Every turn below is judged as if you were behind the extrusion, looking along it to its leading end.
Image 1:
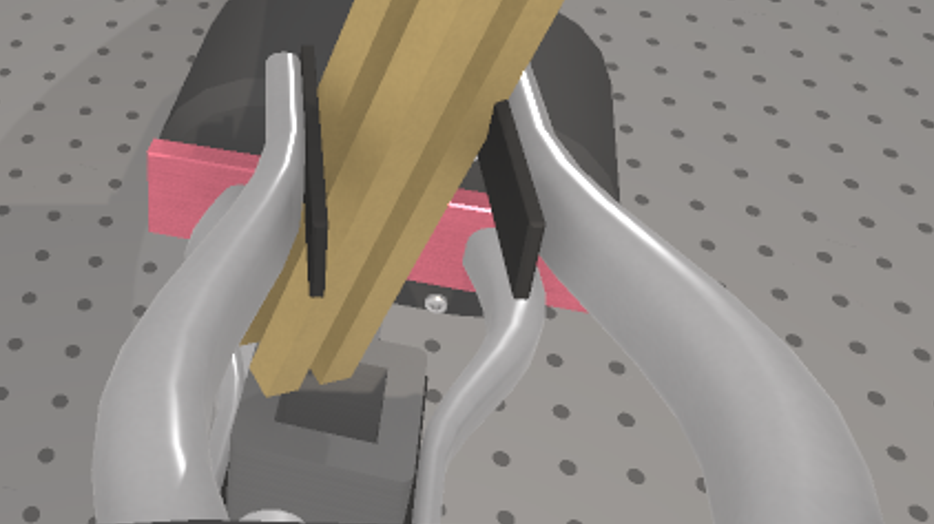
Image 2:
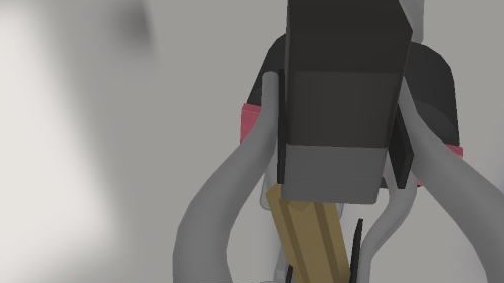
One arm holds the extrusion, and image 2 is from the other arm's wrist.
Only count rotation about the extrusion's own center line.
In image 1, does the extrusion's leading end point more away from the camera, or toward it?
away
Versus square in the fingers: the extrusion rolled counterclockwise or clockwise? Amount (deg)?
counterclockwise, 28°
